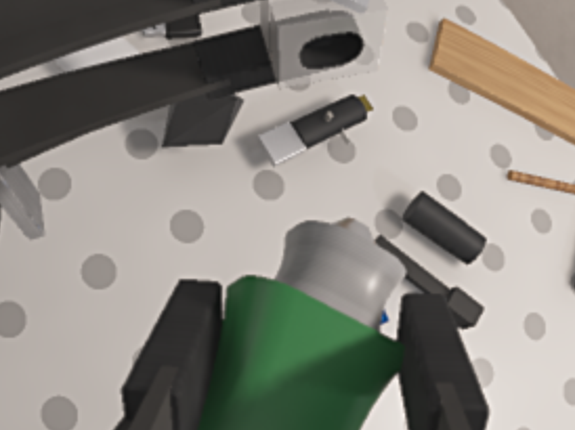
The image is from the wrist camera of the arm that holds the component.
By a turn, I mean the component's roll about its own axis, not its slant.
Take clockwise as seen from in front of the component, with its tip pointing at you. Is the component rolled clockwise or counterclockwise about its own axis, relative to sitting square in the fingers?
counterclockwise
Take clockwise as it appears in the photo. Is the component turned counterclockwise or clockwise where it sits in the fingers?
clockwise
